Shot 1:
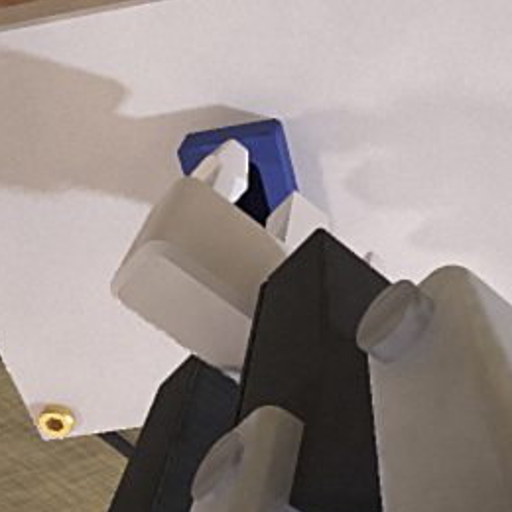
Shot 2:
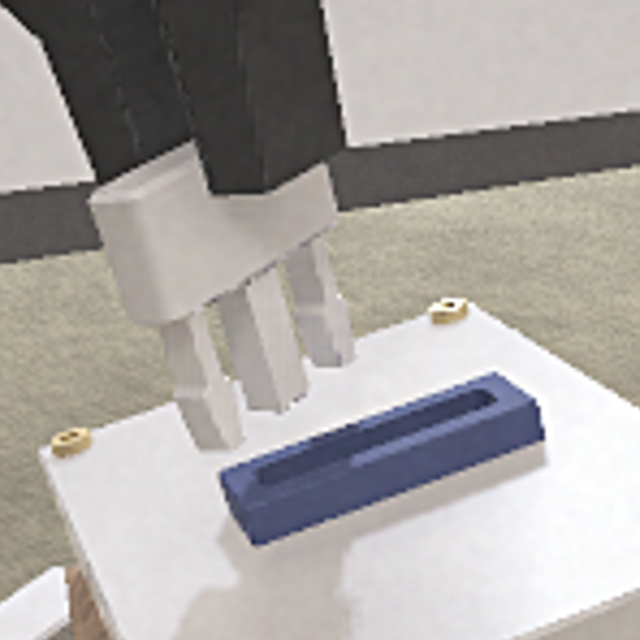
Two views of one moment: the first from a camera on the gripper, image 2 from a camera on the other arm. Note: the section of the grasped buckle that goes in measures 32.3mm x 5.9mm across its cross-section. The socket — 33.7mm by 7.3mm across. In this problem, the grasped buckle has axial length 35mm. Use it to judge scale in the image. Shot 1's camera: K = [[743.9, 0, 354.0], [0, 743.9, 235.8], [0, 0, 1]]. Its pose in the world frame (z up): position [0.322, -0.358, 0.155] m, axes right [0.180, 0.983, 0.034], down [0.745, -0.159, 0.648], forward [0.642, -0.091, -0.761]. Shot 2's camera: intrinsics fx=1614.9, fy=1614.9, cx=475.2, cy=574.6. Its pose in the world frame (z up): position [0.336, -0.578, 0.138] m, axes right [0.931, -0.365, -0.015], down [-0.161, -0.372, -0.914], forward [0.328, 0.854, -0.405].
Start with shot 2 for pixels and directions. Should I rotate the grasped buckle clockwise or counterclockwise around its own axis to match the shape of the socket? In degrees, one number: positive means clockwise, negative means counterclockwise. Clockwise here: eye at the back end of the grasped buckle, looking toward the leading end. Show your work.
Across its leading end, its midline runs from (263, 402) to (297, 403)
Matched to the socket, that would run from (274, 396) to (286, 409)
So it's rolled about 37° counterclockwise
Answer: 37
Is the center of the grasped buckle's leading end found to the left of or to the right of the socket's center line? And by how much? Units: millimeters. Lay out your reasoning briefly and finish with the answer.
Leading end at (280, 402), socket at (376, 435)
Gap along the axis ≈ 5.6 mm
Pushed straight in, it lands at (291, 440)
Its miss has a component of 82.9 px left
Scale that way ≈ 7.5 px/mm
Offset = 82.9 / 7.5 = 11.1 mm
Answer: 11.1 mm left
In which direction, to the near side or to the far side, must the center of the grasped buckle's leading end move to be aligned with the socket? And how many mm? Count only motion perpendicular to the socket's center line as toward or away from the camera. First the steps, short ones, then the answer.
Shot 2: leading end at (280, 402), socket at (376, 435)
Shot 1: leading end at (298, 216), socket at (260, 262)
Let g be the gap along the axis, d the offset away from shot 2's camera, and s the offset to the right in shot 2
s ≈ -11.1 mm
In shot 2 it looks 7.5 mm out along the axis: 0.93 g + 0.38 d + 0.01 s = 7.5
In shot 1 it looks 3.8 mm across the axis (right is positive): 0.97 d + 0.24 s = 3.8
Solving: g = 5.5 mm, d = 6.7 mm
Answer: 6.7 mm to the near side
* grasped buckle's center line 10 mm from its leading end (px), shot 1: (293, 250)
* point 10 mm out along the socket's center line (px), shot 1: (252, 297)
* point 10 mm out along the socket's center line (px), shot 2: (357, 366)
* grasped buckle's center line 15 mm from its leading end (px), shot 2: (248, 297)
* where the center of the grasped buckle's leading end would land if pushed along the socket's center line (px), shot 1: (301, 199)
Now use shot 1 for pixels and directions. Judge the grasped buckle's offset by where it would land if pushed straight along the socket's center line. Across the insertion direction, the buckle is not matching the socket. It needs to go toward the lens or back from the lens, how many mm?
Back from the lens, 12.2 mm.
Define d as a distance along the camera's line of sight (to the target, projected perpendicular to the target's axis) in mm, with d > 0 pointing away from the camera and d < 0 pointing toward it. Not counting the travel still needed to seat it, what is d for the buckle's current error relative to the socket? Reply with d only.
-12.2
